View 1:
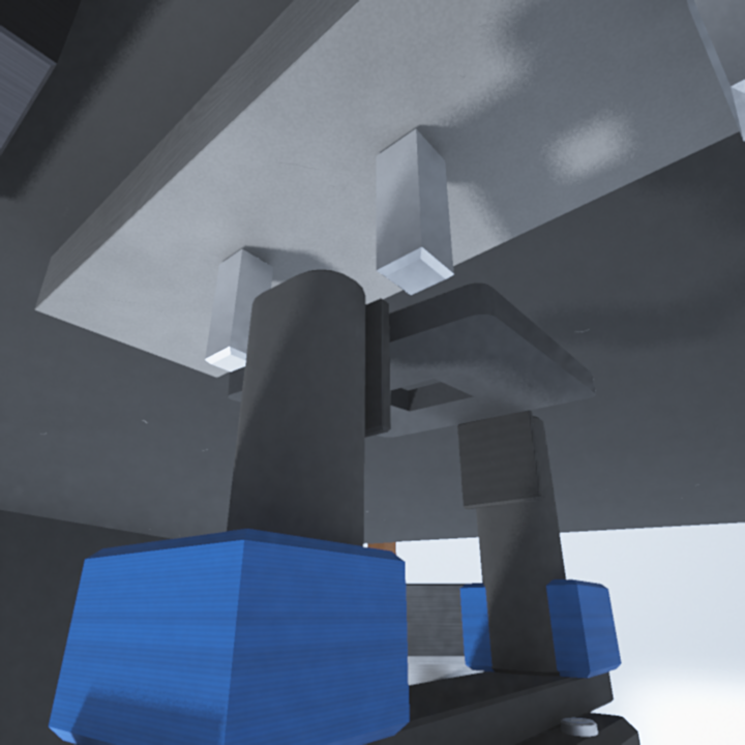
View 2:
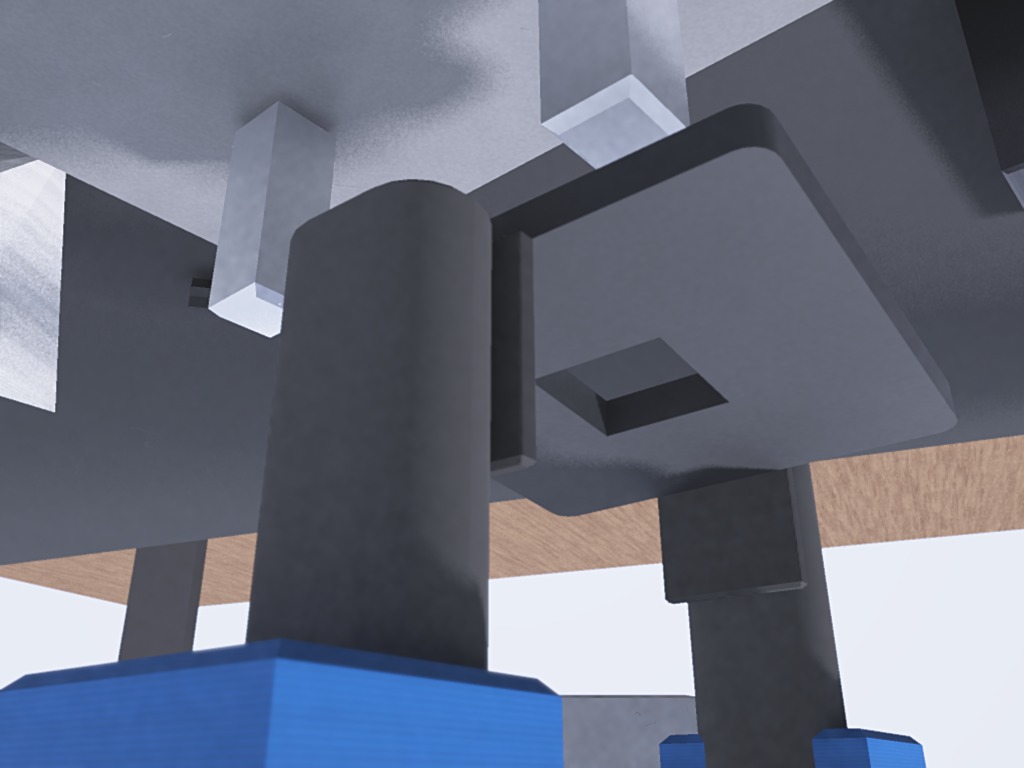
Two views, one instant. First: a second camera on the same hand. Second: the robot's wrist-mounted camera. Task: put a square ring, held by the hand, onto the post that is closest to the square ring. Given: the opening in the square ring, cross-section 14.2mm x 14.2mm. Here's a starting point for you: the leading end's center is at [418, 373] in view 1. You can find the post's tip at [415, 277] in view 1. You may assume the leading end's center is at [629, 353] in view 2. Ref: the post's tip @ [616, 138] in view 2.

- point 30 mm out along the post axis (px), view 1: [421, 411]
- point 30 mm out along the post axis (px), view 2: [633, 393]
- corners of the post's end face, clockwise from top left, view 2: [558, 135], [628, 97], [674, 140], [606, 174]
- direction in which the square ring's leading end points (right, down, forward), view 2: [0.04, -0.86, 0.50]
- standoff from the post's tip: 24 mm
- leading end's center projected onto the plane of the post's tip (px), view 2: [617, 160]
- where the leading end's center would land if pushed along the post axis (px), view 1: [414, 266]
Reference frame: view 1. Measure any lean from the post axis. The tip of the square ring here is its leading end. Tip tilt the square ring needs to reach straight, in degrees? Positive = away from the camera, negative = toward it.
+6°
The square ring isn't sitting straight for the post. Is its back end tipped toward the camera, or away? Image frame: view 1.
Away
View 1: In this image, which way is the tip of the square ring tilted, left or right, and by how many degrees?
Left, 2 degrees
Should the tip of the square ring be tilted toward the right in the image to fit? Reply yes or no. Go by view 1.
yes
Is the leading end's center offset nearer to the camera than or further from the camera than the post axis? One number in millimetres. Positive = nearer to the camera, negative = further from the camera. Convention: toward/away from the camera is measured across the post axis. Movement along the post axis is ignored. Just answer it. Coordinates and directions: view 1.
4
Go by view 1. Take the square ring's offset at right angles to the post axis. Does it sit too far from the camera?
No.
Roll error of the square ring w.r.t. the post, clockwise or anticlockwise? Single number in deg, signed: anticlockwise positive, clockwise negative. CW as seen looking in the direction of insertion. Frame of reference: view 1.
-3
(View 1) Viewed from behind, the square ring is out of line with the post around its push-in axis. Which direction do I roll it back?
Counterclockwise
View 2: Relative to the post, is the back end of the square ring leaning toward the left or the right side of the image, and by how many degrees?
Toward the left side, 2 degrees
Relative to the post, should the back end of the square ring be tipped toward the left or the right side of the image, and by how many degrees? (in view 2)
Toward the right side, 2 degrees
